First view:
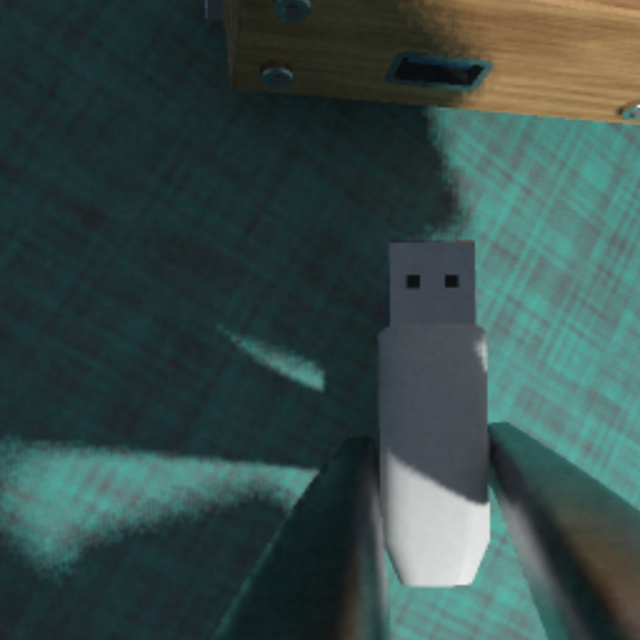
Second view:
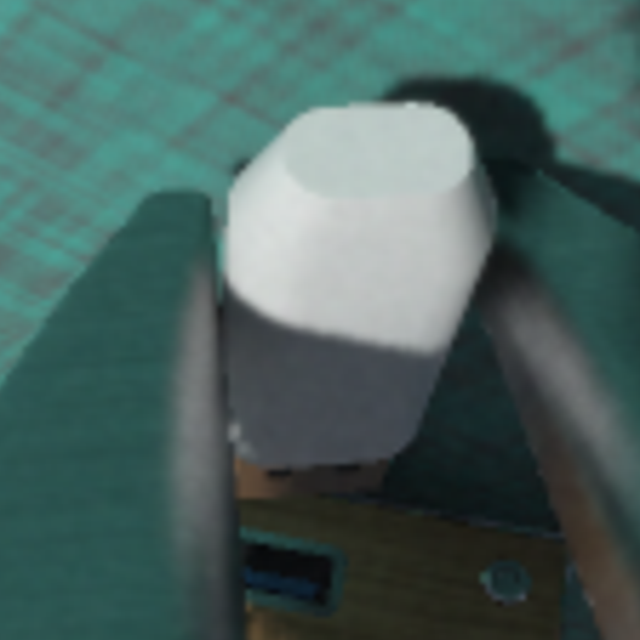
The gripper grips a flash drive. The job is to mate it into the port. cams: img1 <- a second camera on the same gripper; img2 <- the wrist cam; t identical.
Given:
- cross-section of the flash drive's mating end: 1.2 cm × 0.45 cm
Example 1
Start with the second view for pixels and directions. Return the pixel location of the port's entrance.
[268, 569]

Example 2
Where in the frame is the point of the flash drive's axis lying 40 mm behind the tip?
[361, 219]

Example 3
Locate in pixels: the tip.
[303, 469]

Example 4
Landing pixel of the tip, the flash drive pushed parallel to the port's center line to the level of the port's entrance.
[306, 563]

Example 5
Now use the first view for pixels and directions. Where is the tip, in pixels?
[430, 246]

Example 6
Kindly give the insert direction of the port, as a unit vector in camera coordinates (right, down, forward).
[-0.10, -0.99, -0.01]

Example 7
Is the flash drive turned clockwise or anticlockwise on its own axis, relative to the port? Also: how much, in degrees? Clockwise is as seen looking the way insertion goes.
anticlockwise, 18°

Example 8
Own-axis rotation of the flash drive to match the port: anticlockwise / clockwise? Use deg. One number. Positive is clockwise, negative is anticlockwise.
18

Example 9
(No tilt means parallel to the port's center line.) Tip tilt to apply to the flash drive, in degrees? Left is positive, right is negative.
+5°

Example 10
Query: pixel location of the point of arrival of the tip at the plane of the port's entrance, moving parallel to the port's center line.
[413, 75]

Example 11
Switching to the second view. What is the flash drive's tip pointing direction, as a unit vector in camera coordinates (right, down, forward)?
[-0.05, 0.51, 0.86]

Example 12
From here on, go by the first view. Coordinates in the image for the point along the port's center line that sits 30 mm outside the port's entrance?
[460, 285]

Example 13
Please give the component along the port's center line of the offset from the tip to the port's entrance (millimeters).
24.0 mm

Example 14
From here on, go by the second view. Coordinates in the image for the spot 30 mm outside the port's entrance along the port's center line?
[256, 448]

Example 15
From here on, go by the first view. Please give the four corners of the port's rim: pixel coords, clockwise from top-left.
[403, 56], [485, 65], [470, 86], [392, 78]

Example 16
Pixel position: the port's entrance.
[438, 72]

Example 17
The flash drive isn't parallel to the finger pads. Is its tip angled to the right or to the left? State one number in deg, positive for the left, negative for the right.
-5

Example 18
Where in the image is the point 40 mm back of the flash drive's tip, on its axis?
[435, 530]

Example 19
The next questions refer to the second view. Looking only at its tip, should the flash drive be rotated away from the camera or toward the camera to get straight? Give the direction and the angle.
Toward the camera, 2°

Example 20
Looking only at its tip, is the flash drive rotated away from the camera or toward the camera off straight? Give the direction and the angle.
Away from the camera, 2°
